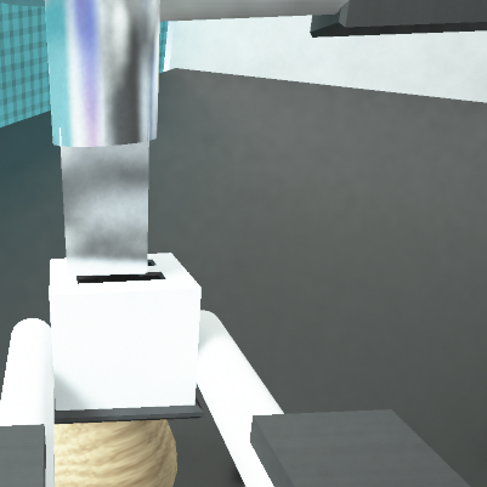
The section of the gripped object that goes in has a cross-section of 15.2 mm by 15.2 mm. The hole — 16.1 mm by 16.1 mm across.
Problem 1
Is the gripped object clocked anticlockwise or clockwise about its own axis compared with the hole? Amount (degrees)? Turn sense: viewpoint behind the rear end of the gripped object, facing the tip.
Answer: Clockwise, 5°
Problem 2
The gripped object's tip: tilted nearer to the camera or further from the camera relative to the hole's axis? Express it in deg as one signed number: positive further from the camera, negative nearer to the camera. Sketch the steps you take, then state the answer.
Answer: If it were straight, the gripped object would be seen about 76° from end-on
It's seen about 72° from end-on
Its rear end leans 76 - 72 = 4° nearer to the camera, so its tip points further from the camera
Answer: 4
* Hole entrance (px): [117, 270]
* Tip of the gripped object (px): [107, 263]
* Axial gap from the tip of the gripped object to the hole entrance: 2.1 mm
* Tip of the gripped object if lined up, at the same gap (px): [117, 260]
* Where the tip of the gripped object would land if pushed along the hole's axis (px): [107, 273]
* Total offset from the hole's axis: 3.0 mm
